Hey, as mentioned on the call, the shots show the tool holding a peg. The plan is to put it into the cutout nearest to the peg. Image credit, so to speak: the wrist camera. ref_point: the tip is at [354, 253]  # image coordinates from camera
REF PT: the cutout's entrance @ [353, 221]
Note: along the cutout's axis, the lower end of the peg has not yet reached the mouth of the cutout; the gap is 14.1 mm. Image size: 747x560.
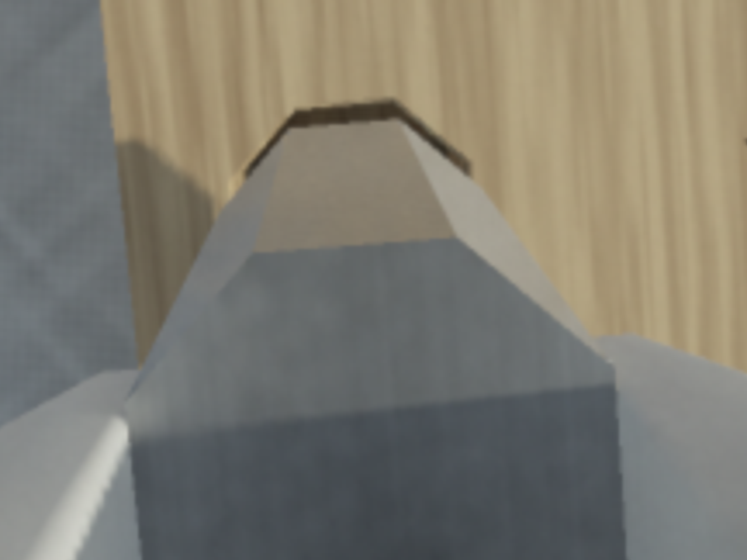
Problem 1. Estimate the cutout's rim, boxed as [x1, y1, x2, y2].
[234, 102, 472, 337]
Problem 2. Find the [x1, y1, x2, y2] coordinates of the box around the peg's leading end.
[222, 120, 488, 381]
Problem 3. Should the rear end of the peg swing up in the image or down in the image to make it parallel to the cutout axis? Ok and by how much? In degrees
0°
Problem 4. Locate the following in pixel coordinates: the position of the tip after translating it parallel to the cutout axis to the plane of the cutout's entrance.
[352, 222]
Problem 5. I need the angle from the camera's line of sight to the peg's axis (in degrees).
11°
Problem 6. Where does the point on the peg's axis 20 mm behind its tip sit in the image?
[360, 315]
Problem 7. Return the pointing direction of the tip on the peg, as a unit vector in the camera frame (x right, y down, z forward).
[0.07, -0.12, 0.99]
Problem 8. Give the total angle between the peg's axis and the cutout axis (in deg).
0°
